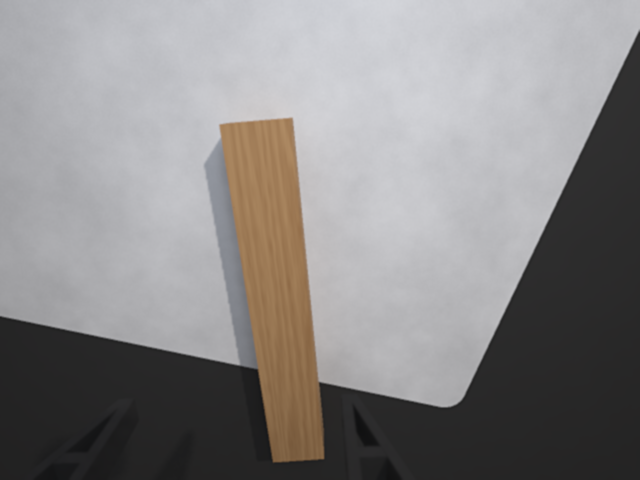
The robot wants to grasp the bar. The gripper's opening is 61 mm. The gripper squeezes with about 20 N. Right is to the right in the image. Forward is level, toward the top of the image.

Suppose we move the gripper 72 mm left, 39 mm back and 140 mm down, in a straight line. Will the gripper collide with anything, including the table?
No
